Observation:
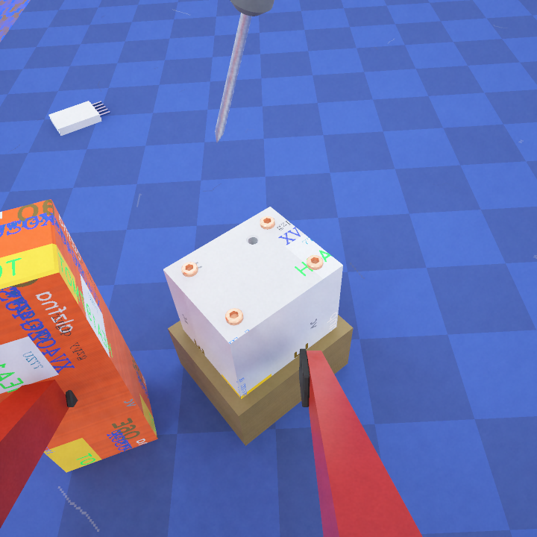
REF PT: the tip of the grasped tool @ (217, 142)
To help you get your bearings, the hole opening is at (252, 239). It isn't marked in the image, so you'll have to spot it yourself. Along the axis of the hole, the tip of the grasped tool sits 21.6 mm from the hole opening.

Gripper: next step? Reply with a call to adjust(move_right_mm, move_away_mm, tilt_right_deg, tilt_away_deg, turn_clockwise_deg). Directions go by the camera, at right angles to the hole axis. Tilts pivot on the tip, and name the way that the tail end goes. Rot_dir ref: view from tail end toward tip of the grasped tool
adjust(6.5, -18.9, -17, 8, 0)
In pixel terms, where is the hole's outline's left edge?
(247, 240)
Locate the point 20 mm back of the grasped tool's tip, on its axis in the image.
(230, 82)
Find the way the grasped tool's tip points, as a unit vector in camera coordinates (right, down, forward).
[-0.26, 0.55, 0.80]
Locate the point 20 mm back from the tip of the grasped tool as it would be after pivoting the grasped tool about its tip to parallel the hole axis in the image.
(206, 75)
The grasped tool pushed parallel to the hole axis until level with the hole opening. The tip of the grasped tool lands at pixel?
(225, 199)
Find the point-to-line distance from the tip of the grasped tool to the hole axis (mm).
20 mm
